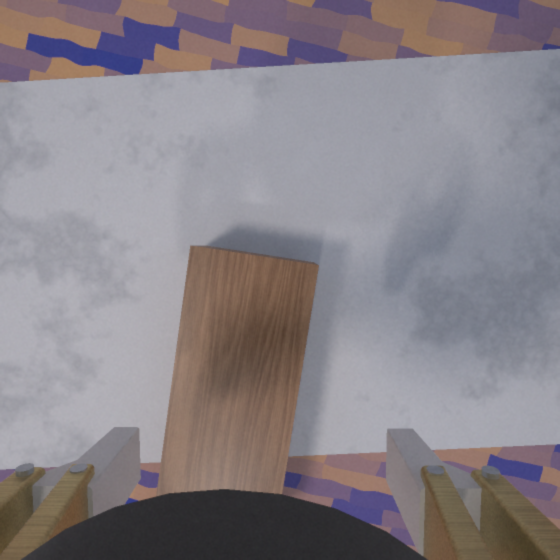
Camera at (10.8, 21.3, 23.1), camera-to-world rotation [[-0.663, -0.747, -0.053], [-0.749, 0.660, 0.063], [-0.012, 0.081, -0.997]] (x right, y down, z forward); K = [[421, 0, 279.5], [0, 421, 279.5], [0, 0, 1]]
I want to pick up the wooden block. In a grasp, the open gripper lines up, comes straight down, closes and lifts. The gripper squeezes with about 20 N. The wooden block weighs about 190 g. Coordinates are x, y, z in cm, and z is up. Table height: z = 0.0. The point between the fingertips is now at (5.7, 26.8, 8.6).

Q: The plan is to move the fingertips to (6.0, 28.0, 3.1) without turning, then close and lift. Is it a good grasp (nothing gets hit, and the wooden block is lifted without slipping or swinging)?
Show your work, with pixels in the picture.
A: Open fingertips: (156, 409) and (336, 410)
Their height above the table: 3.1 cm
Way in: clear.
The fingers overlap it by 0.6 cm from their tips.
Width at the pads: 6.2 cm
Once gripped, the pads press on it about 5° from head-on.
Weight: about 190 g
Center of mass: (237, 389), 0.6 cm horizontally from the middle of where it's gripped
The pads can hold that.
Answer: Yes
